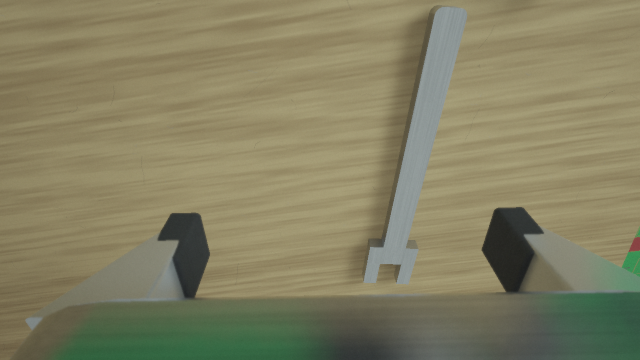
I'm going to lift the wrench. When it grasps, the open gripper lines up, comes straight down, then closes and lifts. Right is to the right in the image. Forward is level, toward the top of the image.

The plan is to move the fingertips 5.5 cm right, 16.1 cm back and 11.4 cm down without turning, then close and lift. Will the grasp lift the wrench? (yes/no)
no

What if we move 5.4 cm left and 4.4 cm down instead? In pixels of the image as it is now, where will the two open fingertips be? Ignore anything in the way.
[114, 173] and [332, 170]

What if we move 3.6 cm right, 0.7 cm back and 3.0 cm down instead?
[307, 200] and [533, 197]
